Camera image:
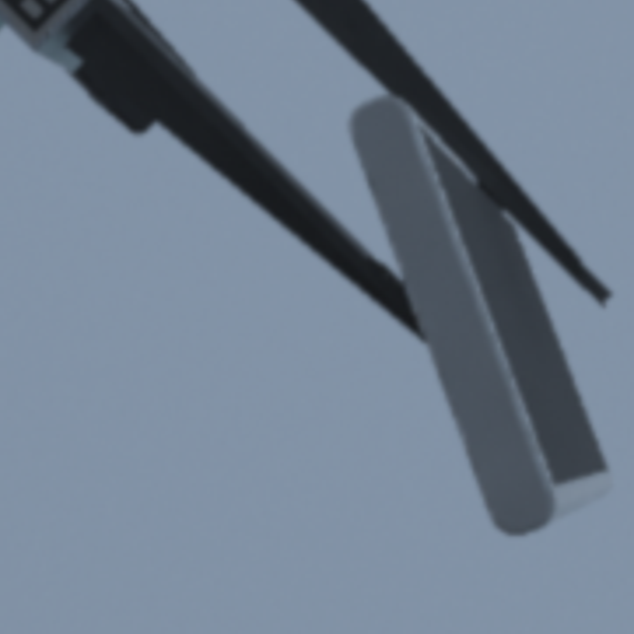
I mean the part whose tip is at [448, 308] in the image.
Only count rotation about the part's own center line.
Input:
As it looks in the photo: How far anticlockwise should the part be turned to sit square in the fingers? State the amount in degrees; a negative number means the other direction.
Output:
24
